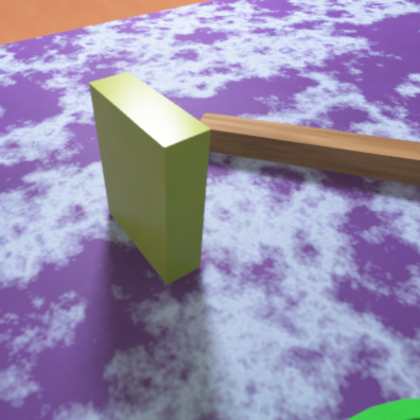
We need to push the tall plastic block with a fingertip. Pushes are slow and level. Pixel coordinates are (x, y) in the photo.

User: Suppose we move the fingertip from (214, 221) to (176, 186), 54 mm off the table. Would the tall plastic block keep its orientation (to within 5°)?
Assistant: Yes
